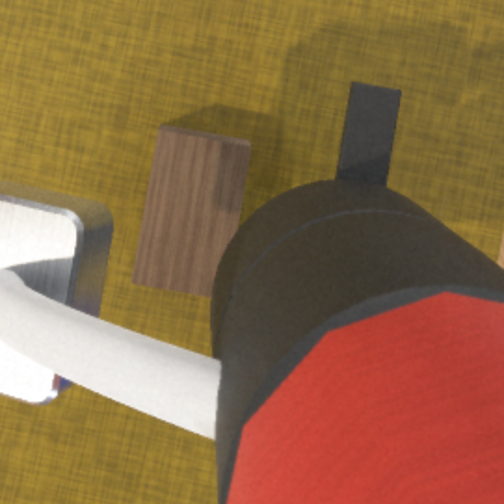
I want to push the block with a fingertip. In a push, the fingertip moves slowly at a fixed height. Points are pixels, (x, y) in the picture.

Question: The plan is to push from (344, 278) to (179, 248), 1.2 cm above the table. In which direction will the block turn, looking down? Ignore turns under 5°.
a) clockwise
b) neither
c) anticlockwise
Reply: a
